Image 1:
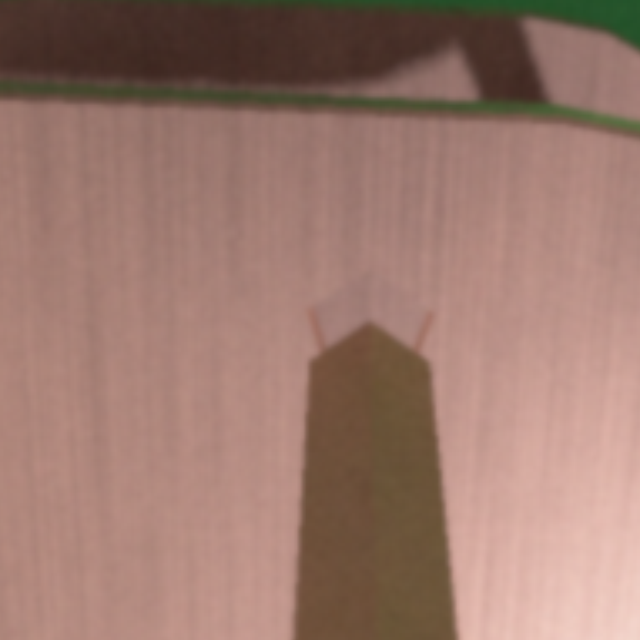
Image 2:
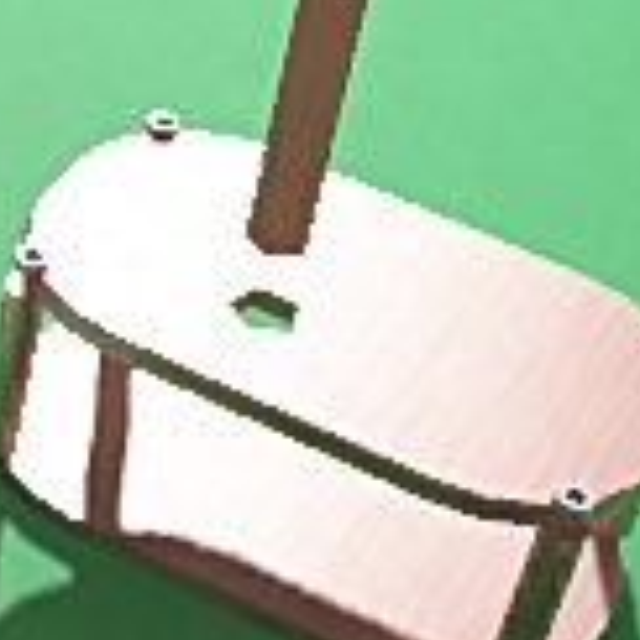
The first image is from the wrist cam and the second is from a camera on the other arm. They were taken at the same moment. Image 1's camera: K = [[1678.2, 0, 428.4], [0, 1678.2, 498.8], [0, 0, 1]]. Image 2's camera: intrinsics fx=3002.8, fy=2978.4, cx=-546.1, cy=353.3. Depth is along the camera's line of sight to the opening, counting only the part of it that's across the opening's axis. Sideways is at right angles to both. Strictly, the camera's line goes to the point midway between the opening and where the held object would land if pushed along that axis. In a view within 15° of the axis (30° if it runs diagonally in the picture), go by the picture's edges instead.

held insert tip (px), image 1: (369, 378)
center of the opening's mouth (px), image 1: (369, 331)
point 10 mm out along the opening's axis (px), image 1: (366, 395)
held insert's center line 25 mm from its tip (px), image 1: (374, 601)
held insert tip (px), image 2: (278, 242)
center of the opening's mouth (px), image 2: (265, 311)
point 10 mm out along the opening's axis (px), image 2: (284, 242)
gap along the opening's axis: 10.9 mm
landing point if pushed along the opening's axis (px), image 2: (258, 317)
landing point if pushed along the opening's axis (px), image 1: (372, 309)
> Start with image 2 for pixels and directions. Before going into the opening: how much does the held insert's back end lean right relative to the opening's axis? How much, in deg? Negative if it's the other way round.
-1
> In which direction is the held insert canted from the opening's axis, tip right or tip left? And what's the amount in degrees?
right, 1°
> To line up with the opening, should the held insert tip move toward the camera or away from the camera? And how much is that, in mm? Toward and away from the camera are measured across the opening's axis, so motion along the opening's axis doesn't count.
away, 1.4 mm
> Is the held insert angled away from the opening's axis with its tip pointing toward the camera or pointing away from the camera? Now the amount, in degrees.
0°
